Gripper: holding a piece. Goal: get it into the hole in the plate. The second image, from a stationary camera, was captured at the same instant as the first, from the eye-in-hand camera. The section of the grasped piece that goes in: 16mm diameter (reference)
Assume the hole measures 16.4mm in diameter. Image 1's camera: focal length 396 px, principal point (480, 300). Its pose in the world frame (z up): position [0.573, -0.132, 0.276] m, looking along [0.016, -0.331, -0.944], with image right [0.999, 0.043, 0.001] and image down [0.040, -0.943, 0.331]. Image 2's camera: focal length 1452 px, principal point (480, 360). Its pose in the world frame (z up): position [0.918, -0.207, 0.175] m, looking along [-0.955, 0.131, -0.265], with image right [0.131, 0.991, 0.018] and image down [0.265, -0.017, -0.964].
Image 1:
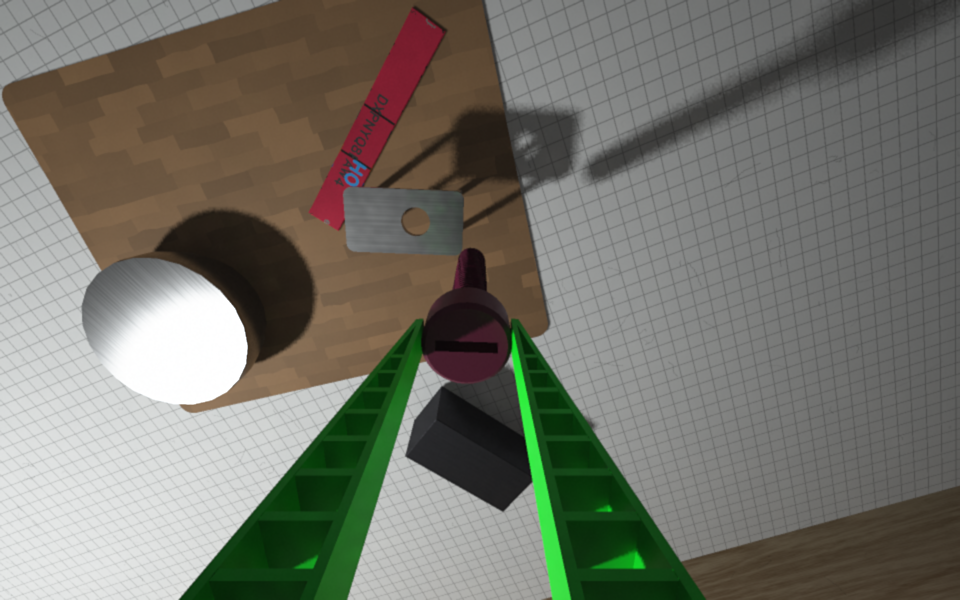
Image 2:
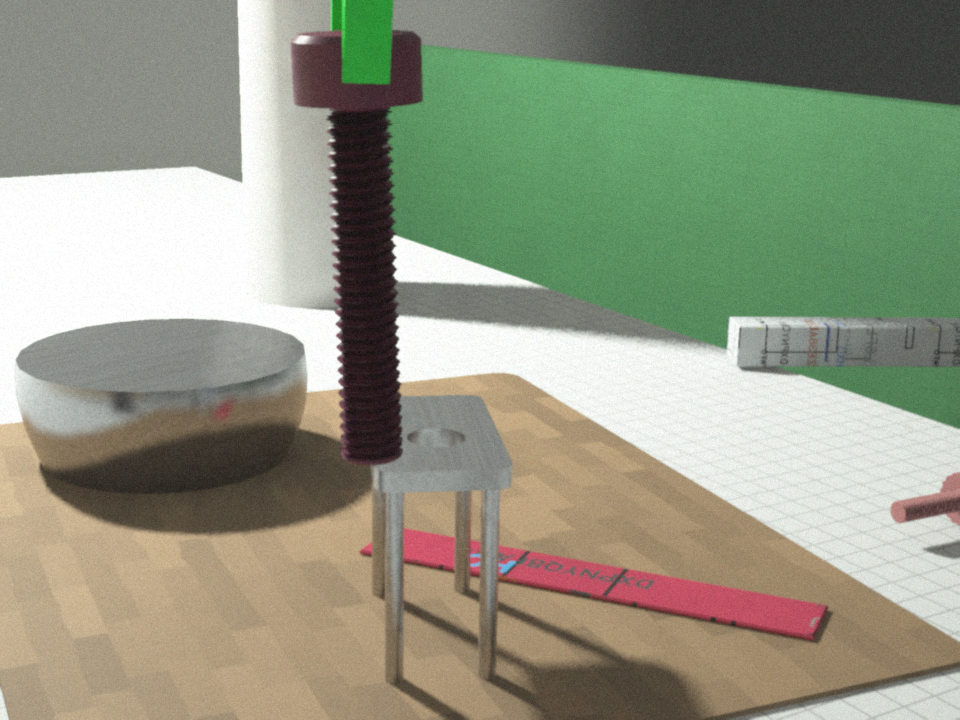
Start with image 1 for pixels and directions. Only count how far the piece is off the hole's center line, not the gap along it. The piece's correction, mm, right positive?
-32.0 mm

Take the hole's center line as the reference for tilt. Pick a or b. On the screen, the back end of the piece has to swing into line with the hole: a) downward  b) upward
b

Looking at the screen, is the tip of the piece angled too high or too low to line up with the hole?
Too high

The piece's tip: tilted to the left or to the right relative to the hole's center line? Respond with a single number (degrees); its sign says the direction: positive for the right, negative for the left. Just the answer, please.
0

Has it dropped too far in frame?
Yes

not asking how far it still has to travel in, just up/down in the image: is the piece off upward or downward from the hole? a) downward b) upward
a

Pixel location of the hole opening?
(415, 221)

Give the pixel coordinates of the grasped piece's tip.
(471, 260)

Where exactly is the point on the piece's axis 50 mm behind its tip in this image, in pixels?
(469, 290)

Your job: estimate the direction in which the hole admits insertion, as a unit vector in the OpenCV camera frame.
[0.00, -0.33, 0.94]

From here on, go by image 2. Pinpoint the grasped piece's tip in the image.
(372, 455)

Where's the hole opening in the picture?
(436, 437)

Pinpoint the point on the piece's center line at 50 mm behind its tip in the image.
(364, 261)

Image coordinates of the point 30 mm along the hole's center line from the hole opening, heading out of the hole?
(437, 332)

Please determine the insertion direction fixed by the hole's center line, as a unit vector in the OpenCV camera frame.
[-0.02, 0.96, 0.26]

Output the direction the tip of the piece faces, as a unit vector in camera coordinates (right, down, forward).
[0.02, 0.96, 0.27]

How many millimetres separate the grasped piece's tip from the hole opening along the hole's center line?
6.6 mm

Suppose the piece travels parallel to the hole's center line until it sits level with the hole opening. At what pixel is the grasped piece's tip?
(372, 480)

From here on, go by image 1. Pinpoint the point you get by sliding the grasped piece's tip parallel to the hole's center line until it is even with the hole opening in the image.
(471, 258)
